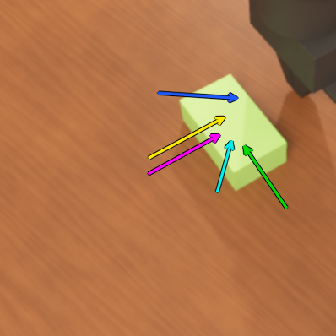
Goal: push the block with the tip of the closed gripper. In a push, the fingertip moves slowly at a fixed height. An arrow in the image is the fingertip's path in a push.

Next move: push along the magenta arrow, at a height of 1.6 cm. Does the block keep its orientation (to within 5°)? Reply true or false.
true
